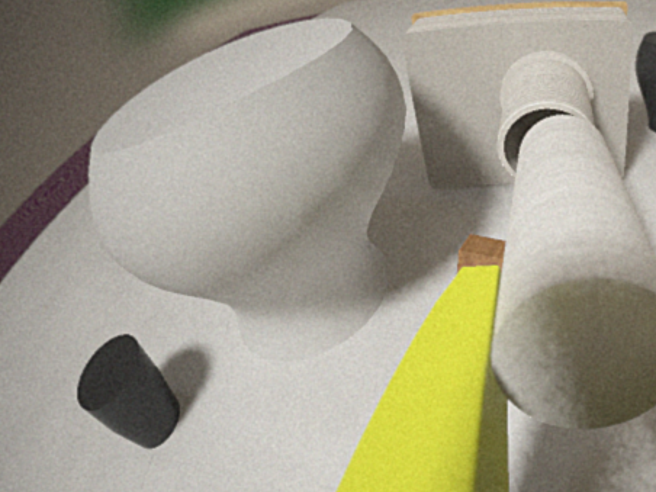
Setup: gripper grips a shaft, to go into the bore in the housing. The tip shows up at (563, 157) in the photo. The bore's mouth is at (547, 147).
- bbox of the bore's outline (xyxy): [503, 108, 591, 183]
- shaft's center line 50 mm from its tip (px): (572, 224)
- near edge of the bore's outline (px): (545, 108)
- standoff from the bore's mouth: 5 mm
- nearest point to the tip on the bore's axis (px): (547, 155)
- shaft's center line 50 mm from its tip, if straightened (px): (571, 268)
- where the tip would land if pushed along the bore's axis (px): (563, 150)
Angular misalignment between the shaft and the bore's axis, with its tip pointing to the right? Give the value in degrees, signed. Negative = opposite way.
-1
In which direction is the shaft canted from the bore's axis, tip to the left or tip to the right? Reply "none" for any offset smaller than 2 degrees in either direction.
none
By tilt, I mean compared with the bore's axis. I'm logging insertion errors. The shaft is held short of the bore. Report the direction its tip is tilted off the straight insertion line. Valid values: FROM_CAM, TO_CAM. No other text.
FROM_CAM
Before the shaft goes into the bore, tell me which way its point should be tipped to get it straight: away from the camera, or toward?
Toward
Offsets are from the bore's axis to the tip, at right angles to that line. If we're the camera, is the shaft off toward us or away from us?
away from us
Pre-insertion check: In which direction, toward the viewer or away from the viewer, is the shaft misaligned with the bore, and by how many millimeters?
Away from the viewer, 1 mm
